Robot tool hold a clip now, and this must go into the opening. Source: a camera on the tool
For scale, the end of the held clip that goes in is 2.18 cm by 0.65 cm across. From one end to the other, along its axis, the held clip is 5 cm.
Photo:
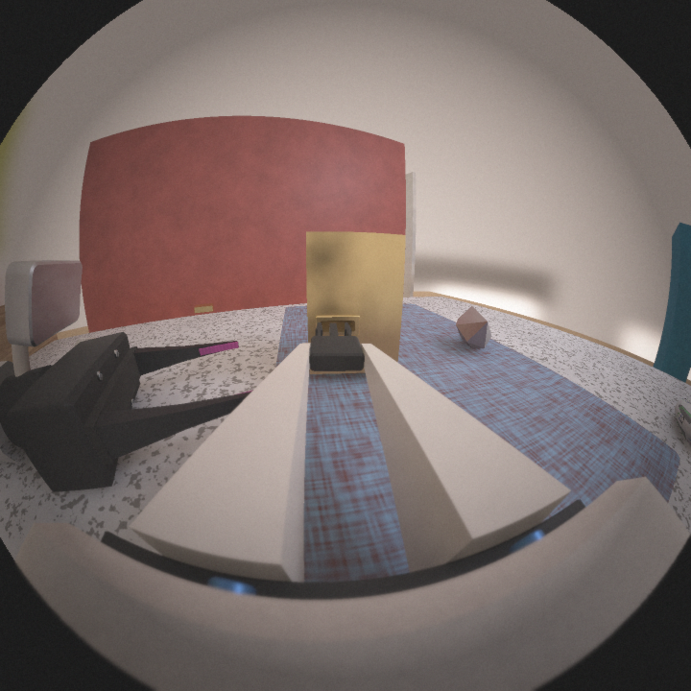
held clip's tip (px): (332, 327)
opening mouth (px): (337, 326)
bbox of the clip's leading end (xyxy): [317, 322, 348, 332]
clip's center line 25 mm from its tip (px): (334, 342)
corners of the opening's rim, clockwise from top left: (320, 320), (355, 320), (355, 331), (320, 332)
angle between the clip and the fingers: 0°
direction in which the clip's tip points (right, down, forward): [-0.08, -0.38, 0.92]
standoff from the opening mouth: 2.5 mm
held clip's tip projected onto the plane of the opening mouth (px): (332, 326)
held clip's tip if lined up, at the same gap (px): (338, 327)
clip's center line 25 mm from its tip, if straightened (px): (334, 339)
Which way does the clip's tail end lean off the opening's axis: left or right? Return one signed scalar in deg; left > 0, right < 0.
1
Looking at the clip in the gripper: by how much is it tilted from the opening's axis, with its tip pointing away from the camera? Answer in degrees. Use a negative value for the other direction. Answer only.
-3
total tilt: 4°
